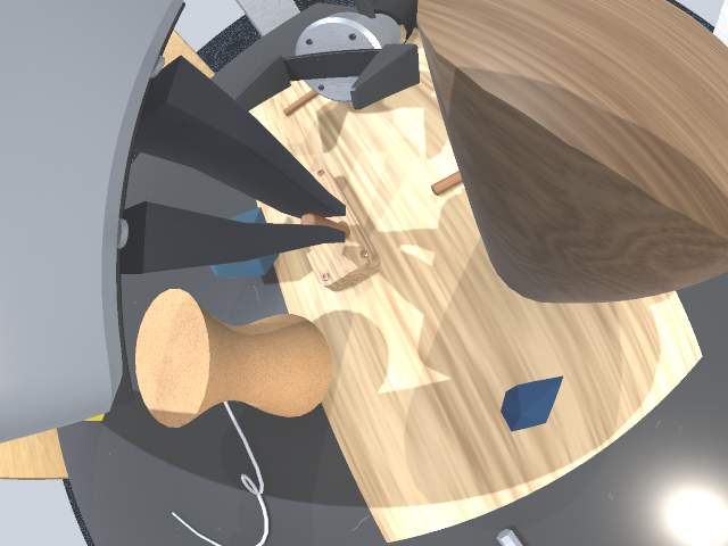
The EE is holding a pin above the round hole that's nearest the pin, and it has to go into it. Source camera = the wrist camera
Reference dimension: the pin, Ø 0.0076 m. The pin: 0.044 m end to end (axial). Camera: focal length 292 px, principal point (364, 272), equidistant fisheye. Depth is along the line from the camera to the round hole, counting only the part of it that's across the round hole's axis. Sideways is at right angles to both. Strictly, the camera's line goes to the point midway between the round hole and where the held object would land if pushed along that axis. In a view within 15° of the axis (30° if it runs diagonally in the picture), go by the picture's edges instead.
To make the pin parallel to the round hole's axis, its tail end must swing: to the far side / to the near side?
Far side
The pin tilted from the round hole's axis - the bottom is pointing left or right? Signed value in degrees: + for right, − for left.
11
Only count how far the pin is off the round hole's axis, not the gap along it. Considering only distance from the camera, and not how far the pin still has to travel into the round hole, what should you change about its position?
Move it farther from the camera
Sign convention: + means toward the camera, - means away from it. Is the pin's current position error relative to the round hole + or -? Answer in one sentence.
The error is +.
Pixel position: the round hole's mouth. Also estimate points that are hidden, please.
(340, 228)
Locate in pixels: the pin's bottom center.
(344, 232)
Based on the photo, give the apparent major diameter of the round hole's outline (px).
16 px
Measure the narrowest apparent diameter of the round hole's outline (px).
13 px
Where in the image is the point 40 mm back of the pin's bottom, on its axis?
(311, 221)
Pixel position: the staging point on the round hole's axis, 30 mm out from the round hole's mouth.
(318, 204)
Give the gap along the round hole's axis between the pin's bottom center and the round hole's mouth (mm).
1.0 mm
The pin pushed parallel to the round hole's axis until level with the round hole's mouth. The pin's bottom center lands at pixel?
(345, 233)
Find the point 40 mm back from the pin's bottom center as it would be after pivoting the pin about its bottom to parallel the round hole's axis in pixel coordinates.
(313, 198)
